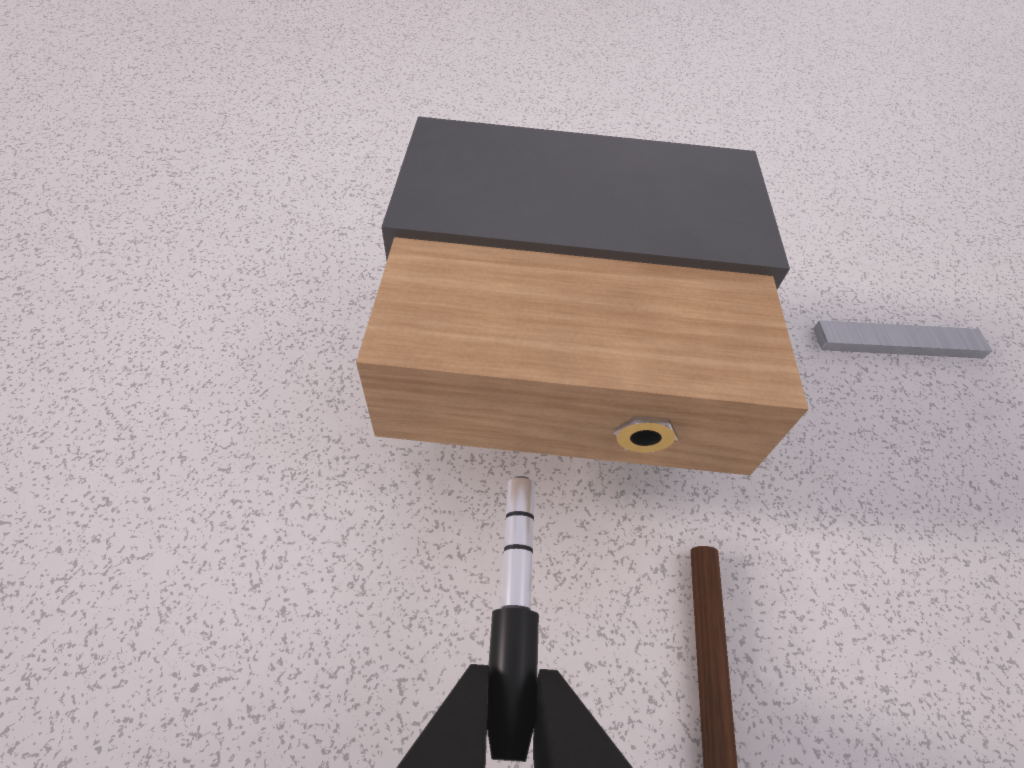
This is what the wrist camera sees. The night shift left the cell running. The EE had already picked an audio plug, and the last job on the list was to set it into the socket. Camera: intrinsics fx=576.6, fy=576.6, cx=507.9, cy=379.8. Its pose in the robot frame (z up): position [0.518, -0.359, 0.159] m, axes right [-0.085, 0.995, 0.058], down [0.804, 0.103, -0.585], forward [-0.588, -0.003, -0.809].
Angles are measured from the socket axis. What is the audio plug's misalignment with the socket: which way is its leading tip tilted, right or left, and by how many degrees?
Left, 2 degrees

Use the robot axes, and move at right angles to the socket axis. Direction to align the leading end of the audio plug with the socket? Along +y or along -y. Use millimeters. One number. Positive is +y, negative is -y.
+25.8

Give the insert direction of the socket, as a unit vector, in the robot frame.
[-1.00, 0.00, 0.00]

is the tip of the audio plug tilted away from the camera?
no

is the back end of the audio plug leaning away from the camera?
yes

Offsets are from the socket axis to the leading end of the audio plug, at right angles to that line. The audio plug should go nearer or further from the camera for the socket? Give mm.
Nearer, 11.4 mm.

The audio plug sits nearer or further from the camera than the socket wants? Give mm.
Further, 11.4 mm.

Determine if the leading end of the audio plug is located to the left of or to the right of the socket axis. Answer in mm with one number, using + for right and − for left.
-27.8

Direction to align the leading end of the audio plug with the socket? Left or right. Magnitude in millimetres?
27.8 mm right

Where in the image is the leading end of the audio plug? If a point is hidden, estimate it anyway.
x=521, y=479

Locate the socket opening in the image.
x=645, y=438

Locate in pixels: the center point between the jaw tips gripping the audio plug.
x=510, y=705

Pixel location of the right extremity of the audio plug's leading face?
x=531, y=480

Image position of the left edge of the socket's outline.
x=629, y=437

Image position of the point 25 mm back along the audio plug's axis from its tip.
x=516, y=588

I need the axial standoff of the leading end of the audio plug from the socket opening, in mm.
5.4
